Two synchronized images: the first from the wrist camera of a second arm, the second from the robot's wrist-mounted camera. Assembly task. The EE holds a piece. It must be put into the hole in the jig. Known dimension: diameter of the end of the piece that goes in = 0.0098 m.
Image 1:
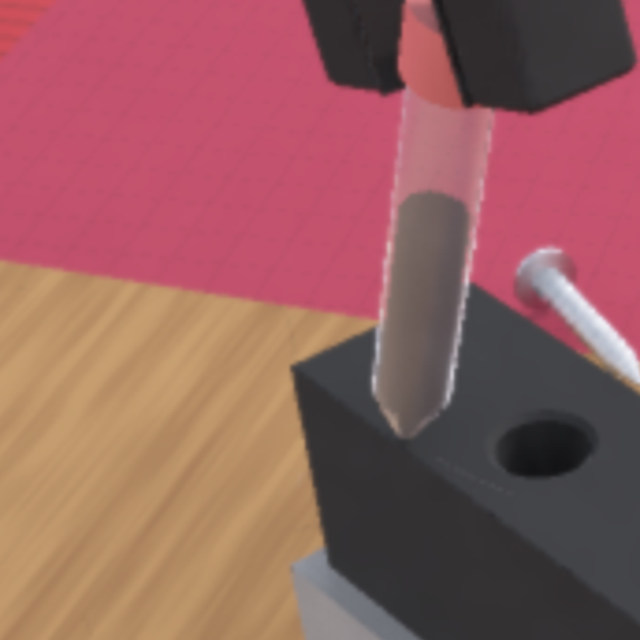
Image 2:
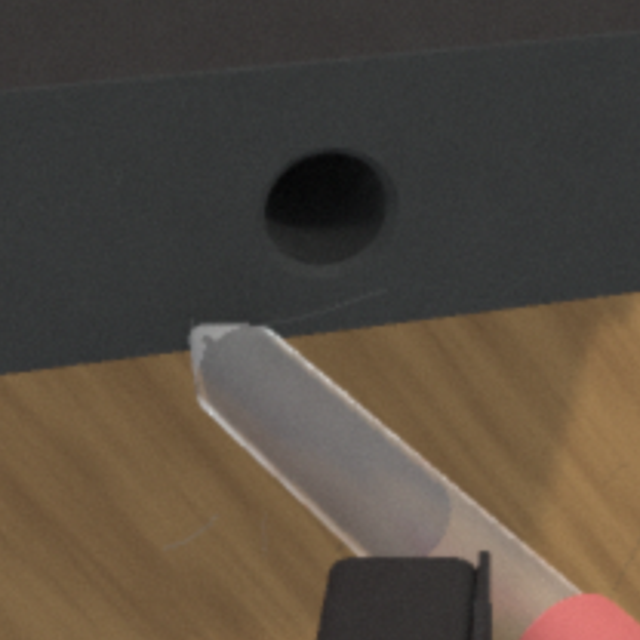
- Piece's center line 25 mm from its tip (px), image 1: (422, 304)
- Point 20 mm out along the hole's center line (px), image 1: (528, 314)
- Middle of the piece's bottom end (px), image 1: (406, 432)
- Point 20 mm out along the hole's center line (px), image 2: (367, 305)
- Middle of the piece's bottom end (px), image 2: (200, 336)
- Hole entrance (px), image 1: (542, 443)
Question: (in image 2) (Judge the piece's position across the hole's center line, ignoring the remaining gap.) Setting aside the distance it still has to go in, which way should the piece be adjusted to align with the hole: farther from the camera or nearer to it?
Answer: Nearer
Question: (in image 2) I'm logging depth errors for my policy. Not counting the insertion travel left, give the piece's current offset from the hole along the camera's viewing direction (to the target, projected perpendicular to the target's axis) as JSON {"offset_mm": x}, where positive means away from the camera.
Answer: {"offset_mm": 7.8}
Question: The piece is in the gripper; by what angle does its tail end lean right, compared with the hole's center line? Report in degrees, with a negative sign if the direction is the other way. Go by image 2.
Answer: 18
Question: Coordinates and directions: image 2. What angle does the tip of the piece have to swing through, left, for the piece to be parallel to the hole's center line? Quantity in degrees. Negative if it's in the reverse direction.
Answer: -18
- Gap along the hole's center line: 0.5 mm
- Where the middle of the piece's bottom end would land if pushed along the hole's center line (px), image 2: (199, 333)
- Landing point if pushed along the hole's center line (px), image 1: (406, 435)
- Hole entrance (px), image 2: (327, 213)
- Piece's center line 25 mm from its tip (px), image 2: (322, 445)
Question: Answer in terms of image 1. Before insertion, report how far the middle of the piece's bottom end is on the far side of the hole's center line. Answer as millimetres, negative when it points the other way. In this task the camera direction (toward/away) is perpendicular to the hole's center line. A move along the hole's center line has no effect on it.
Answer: 4.9
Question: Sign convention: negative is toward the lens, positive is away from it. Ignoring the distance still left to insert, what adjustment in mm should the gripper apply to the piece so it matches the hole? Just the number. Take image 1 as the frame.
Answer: -4.9
